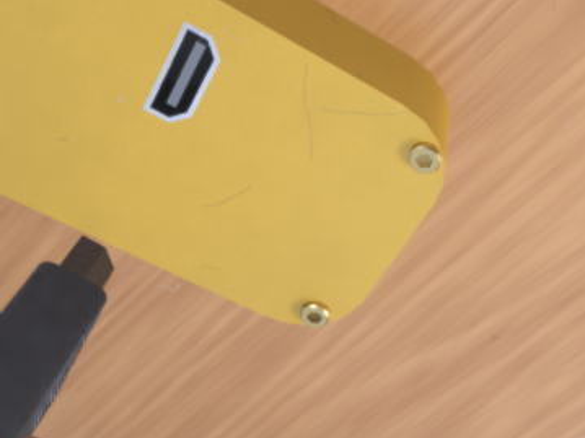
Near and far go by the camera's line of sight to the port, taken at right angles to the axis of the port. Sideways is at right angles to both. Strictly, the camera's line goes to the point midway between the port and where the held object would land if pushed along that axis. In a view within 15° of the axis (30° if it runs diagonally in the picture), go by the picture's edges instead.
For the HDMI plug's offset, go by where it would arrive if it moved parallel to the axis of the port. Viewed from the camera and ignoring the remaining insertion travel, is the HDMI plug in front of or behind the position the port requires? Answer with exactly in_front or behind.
behind

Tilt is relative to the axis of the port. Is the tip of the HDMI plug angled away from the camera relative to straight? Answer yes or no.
yes

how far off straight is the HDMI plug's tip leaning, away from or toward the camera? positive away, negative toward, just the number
+3°

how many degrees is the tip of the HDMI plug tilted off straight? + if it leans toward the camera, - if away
-3°

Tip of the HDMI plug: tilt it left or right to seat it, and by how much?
Left by 5°
